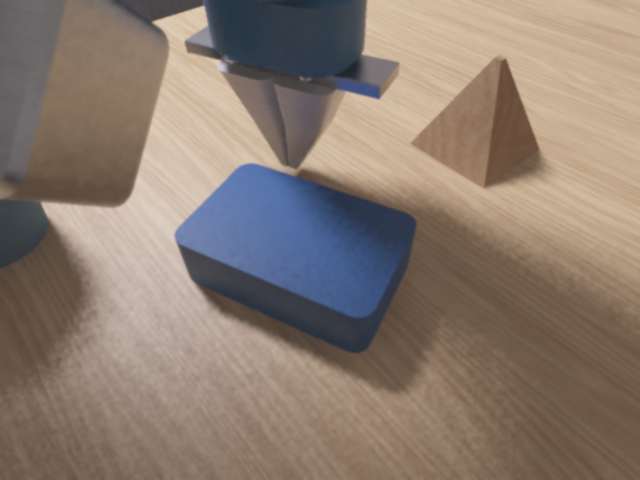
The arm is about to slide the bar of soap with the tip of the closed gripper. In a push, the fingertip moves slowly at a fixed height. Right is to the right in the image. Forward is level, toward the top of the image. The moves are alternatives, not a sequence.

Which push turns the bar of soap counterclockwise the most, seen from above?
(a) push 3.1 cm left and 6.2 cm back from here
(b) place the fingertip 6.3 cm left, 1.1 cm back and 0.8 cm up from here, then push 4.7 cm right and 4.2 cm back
(a)
